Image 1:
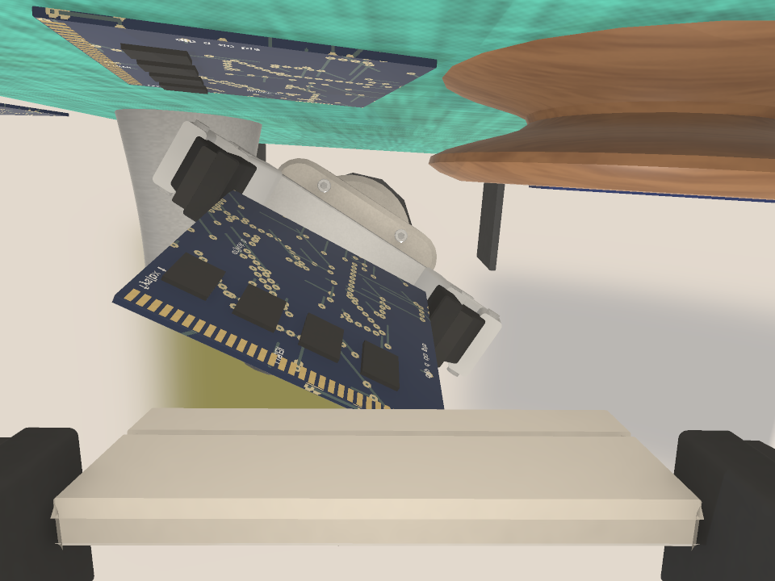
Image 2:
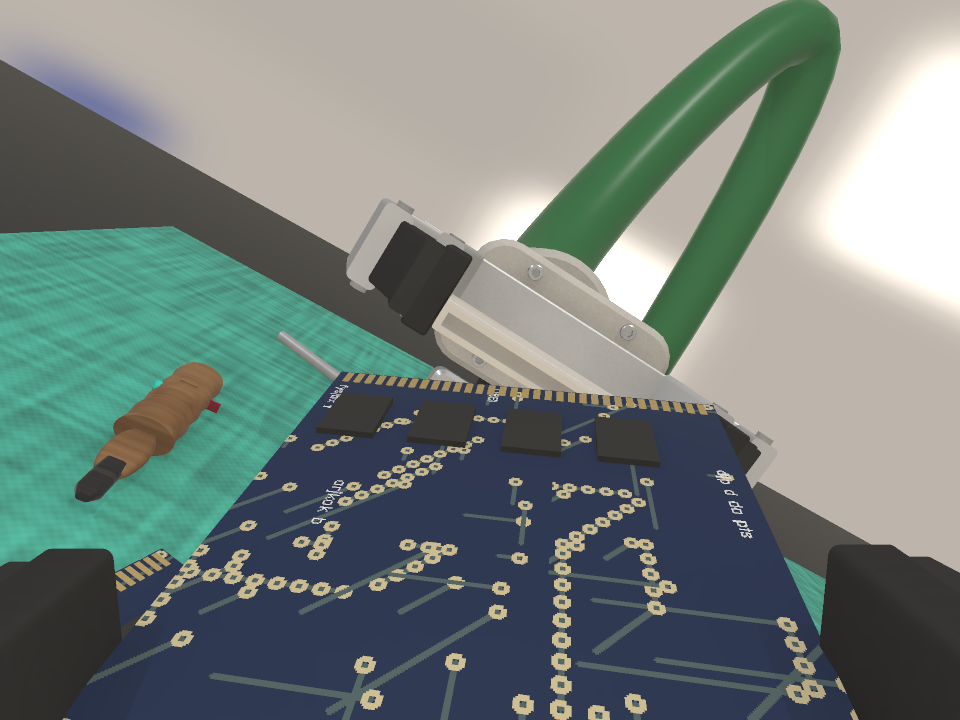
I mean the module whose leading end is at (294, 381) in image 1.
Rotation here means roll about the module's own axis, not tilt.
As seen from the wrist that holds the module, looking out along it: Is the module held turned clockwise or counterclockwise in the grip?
clockwise
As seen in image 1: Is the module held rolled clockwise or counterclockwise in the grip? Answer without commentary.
counterclockwise
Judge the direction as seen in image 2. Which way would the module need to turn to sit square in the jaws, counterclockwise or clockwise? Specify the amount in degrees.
1.8 deg counterclockwise
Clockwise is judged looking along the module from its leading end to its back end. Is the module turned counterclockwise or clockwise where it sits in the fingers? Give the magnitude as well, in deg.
1.8 deg counterclockwise
